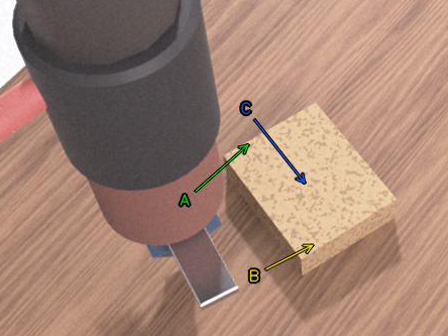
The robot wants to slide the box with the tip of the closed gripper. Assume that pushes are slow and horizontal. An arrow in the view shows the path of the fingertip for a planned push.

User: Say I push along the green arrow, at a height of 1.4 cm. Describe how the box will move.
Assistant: It slides, and turns clockwise by about 20° (seen from above).
